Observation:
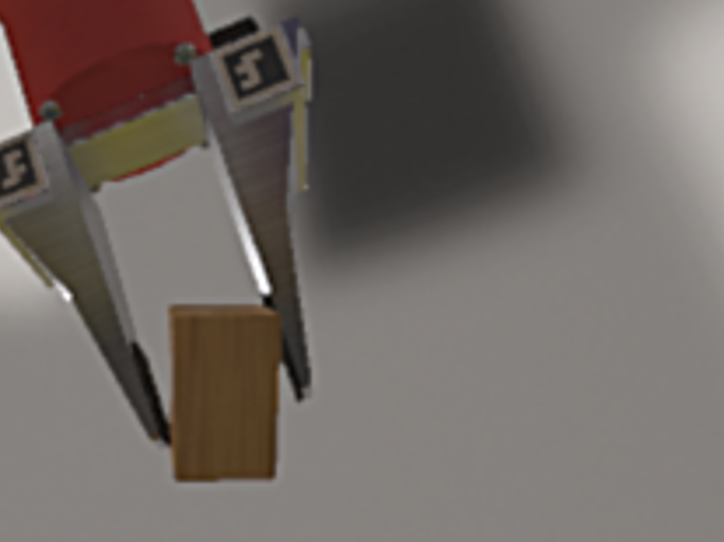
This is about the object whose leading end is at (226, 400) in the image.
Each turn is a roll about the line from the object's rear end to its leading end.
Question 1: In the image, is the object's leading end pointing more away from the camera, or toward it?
Toward
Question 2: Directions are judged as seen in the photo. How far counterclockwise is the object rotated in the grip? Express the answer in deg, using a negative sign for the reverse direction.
-20
